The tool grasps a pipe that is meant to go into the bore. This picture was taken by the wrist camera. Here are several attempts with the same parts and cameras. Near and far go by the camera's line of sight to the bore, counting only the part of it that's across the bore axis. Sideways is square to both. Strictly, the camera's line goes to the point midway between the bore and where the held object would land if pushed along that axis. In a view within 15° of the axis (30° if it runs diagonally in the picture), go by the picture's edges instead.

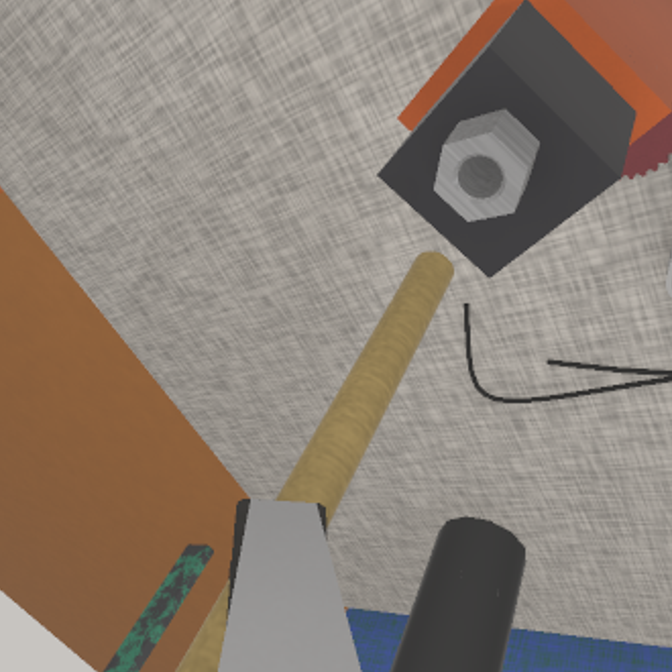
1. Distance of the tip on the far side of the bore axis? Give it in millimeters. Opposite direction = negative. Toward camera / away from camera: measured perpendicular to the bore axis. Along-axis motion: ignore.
4.3
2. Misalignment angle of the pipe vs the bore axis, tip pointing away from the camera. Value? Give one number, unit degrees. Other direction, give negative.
-2
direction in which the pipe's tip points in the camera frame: [0.41, -0.67, 0.62]

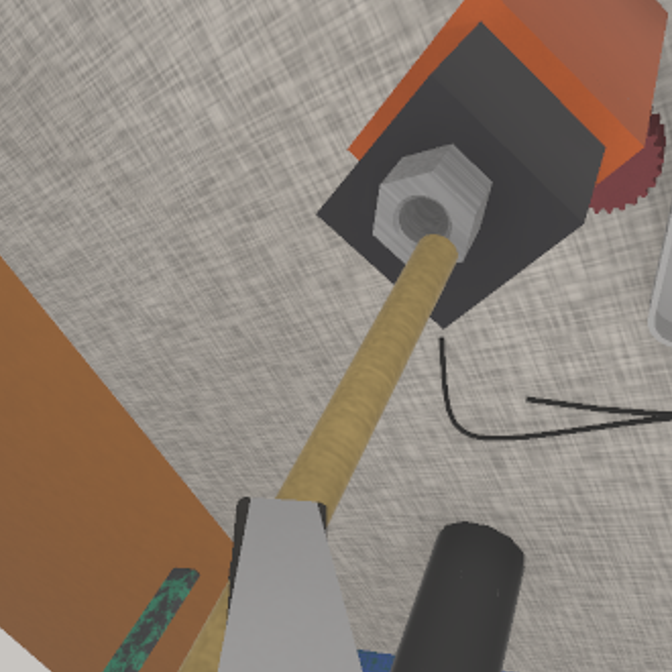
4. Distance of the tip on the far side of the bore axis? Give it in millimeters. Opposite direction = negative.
1.5
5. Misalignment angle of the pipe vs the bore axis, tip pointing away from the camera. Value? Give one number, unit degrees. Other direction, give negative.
-7
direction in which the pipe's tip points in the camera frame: [0.41, -0.70, 0.58]

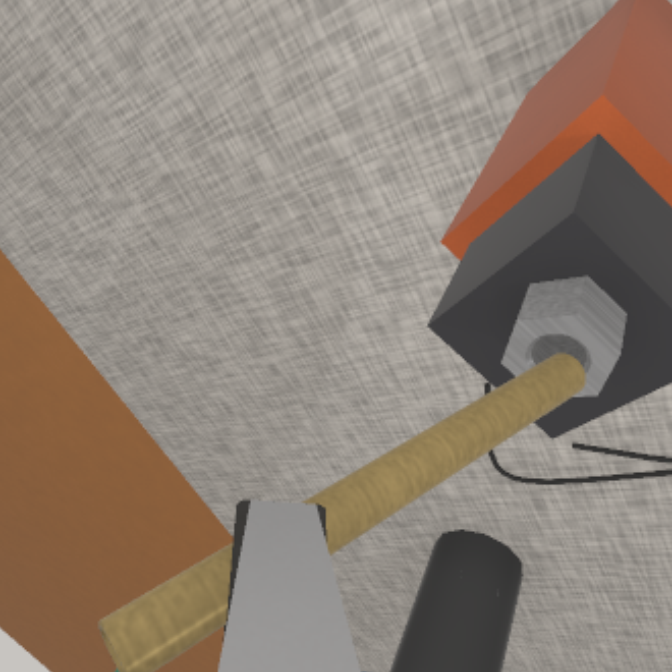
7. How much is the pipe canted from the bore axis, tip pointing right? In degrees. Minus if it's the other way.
27
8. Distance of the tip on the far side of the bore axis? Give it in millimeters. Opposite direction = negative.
0.4
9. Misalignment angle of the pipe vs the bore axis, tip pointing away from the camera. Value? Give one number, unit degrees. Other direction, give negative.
7
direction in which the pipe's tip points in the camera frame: [0.78, -0.36, 0.52]

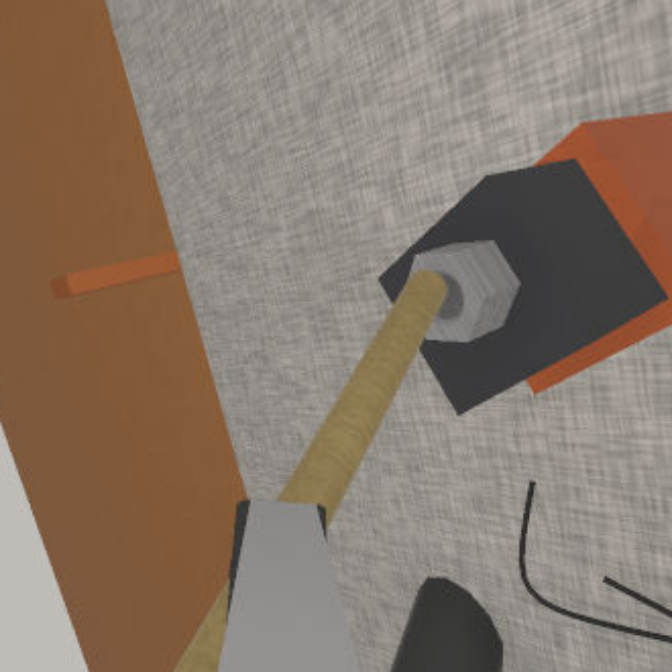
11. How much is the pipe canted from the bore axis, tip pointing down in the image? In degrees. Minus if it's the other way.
-24
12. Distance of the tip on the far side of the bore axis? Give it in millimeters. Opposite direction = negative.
-3.0
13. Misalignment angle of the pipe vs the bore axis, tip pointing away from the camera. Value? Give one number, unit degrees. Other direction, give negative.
12
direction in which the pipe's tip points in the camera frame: [0.40, -0.62, 0.67]

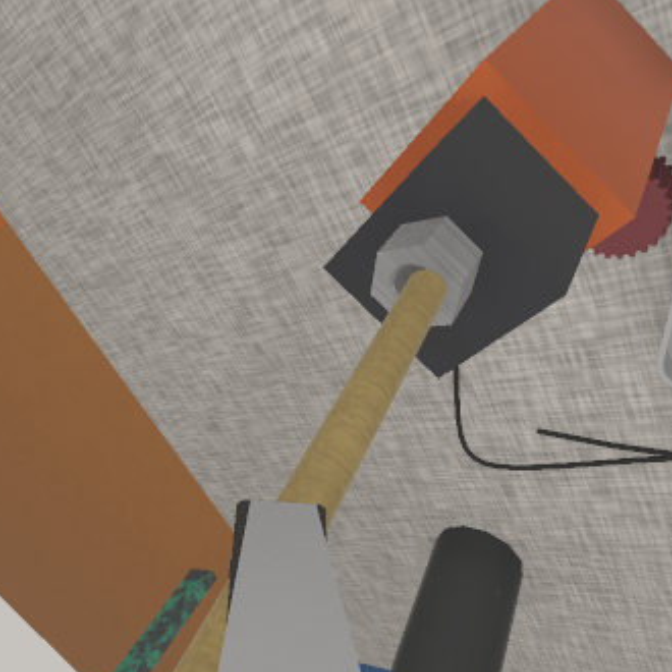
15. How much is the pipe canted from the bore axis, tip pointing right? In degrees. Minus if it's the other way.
-4
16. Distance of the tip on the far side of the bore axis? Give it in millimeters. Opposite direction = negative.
-4.3
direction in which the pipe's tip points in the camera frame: [0.40, -0.62, 0.67]
